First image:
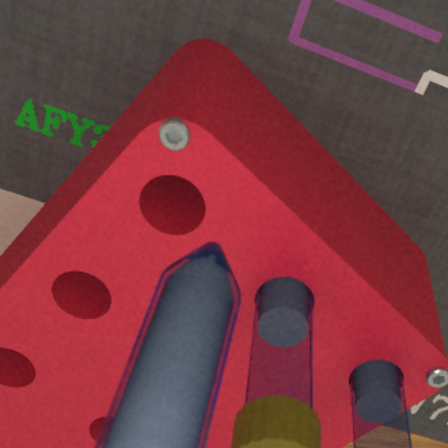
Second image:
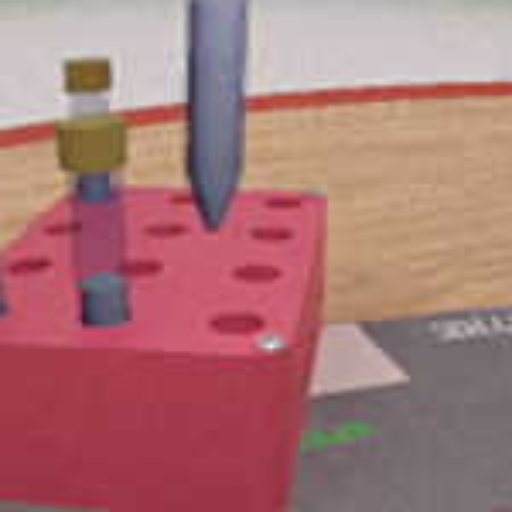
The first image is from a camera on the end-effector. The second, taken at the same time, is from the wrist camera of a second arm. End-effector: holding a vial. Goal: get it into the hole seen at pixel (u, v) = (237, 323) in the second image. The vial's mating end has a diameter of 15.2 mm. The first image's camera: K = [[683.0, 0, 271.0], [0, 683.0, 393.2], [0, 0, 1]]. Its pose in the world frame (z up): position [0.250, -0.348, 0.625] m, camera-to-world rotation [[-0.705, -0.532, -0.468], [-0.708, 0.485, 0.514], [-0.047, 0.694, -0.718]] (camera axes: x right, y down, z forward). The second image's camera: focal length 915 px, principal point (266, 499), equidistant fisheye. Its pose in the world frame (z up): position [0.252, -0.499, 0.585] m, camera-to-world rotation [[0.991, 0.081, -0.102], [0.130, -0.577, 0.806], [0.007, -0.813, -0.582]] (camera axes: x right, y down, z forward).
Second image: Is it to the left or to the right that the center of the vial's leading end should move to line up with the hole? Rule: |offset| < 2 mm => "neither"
Right

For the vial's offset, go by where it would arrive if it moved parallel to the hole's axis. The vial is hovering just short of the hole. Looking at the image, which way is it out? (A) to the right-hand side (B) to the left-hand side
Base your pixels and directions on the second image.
B

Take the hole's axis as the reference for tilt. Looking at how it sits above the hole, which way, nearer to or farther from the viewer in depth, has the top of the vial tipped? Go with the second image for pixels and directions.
Away from the viewer

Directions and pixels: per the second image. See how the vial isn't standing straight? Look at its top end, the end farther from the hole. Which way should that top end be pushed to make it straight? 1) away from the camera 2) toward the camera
2

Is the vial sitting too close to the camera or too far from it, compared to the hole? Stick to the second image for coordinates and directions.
Too close

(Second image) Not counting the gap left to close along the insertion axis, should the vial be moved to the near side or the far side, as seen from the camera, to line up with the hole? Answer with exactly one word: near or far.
far
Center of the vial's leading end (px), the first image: (213, 249)
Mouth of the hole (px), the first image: (172, 206)
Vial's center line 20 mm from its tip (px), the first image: (192, 316)
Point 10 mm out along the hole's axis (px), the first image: (165, 227)
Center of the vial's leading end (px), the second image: (211, 230)
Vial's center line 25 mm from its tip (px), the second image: (214, 131)
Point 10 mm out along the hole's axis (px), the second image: (236, 290)
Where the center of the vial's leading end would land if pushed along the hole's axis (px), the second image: (214, 347)
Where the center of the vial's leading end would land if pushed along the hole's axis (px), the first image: (228, 172)

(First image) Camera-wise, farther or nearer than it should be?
Nearer

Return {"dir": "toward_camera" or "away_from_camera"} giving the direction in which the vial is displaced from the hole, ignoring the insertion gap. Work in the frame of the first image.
{"dir": "toward_camera"}
